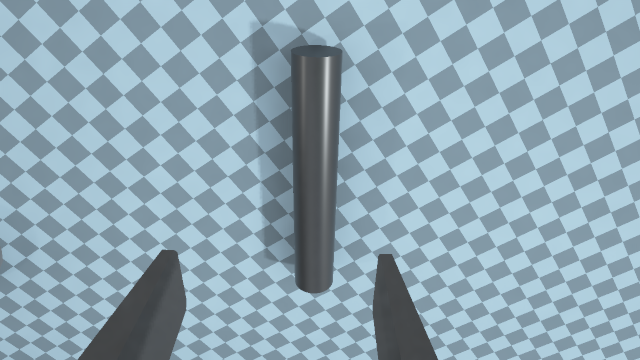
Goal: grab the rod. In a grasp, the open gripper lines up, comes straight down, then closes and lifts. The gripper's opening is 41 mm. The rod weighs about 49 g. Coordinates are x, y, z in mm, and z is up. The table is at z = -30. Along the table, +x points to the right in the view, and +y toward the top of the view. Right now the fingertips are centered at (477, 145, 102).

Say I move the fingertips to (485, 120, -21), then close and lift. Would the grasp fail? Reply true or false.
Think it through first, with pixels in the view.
Open fingertips: (277, 141) and (360, 143)
Their height above the table: 9 mm
Way in: clear.
The fingers overlap it by 14 mm from their tips.
Width at the pads: 22 mm
Once gripped, the pads press on it head-on.
Weight: about 49 g
Center of mass: (315, 182), 22 mm horizontally from the middle of where it's gripped
The pads can hold that.
Answer: false

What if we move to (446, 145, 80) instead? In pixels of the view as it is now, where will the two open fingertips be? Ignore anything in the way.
(87, 216) and (246, 220)

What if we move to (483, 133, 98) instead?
(221, 302) and (395, 305)

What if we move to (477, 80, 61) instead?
(242, 329) and (352, 331)

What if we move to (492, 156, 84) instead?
(261, 188) and (434, 191)
